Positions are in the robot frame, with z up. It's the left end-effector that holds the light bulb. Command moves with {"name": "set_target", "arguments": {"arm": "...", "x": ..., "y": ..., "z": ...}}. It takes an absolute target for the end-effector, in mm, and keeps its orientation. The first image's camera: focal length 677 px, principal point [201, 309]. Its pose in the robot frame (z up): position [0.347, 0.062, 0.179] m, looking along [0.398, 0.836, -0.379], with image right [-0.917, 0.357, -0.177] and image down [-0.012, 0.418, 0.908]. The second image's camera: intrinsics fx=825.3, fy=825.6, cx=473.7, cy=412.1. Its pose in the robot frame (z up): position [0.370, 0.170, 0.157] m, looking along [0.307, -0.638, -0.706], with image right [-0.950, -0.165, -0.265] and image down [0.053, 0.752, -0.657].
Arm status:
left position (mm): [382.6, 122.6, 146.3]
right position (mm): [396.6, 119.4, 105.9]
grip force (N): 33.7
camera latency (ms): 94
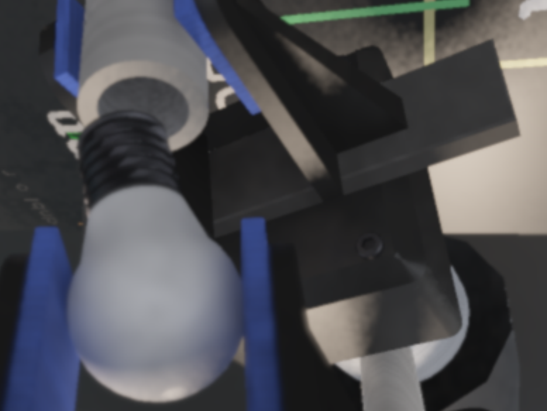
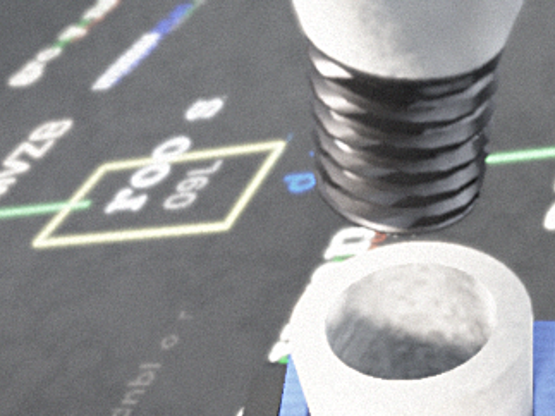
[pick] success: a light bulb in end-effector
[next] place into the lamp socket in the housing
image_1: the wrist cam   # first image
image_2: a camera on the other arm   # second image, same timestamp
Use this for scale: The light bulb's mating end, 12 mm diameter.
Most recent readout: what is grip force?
33.7 N
